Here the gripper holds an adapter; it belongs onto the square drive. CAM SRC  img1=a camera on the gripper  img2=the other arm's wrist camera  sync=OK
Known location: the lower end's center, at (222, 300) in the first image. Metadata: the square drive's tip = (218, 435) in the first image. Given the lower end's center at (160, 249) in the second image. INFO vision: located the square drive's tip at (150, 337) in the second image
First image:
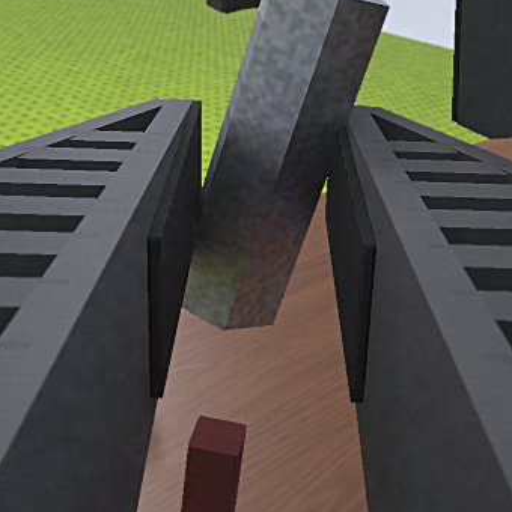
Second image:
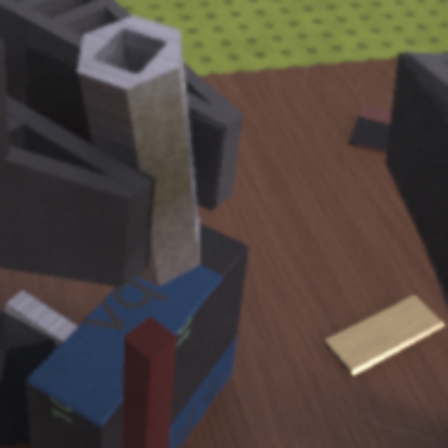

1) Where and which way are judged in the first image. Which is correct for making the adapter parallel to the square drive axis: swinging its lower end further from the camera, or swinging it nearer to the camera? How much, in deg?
1° nearer
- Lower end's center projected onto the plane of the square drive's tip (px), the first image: (206, 433)
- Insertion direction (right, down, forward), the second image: [-0.08, 0.82, 0.57]
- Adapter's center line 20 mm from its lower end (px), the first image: (274, 148)
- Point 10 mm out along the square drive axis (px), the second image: (152, 294)
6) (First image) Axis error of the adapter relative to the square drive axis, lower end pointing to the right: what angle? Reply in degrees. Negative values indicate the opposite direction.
-11
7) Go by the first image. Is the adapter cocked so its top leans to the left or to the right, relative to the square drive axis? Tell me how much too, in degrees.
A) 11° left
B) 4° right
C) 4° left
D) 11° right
D
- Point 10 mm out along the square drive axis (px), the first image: (226, 366)
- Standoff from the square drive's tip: 18.9 mm
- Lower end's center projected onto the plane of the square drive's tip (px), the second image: (156, 331)
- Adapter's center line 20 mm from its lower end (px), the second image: (146, 159)
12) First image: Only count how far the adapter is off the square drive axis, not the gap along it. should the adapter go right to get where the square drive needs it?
yes
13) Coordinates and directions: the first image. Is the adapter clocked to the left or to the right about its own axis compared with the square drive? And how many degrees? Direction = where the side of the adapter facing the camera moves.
13° right
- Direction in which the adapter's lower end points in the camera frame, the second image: [0.04, 0.73, 0.68]
